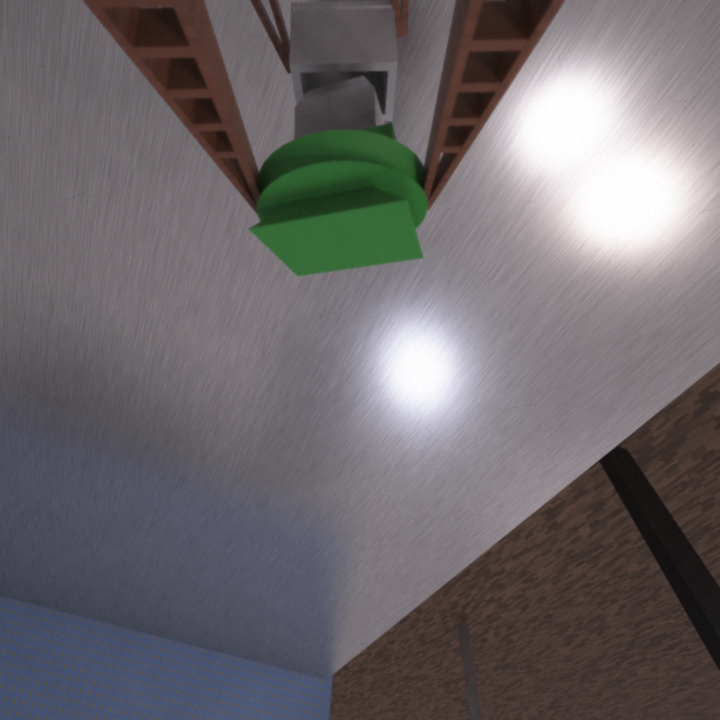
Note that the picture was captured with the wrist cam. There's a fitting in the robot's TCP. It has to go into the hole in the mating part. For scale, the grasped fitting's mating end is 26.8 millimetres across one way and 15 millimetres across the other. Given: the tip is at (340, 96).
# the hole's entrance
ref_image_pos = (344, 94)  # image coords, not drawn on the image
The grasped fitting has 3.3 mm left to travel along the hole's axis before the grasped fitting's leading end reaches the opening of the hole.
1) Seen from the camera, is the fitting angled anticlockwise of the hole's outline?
Yes
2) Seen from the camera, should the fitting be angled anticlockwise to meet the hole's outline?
No
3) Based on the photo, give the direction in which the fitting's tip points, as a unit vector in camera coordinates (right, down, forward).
[-0.02, -0.98, 0.22]
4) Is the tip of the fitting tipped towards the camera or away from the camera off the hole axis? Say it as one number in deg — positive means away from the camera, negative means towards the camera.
-2
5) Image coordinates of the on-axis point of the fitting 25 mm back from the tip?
(341, 160)
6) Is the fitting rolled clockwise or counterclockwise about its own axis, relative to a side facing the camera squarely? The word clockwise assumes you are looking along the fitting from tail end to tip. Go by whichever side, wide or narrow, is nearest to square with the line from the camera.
counterclockwise
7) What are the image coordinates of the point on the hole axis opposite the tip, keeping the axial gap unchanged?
(345, 102)
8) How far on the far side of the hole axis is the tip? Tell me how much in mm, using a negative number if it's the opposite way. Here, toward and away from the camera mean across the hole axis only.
-2.4
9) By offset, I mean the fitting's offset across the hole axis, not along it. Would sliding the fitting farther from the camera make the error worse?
No
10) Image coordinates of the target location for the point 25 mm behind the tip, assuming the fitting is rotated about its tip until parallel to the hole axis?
(341, 158)
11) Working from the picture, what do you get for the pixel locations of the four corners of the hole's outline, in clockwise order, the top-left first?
(299, 72), (388, 70), (385, 114), (306, 116)
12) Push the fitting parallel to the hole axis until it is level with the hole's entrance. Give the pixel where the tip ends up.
(340, 88)
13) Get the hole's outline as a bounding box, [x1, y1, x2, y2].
[299, 70, 388, 116]
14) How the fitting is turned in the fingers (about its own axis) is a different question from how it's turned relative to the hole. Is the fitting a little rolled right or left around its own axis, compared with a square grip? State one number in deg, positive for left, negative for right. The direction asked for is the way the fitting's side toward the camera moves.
16
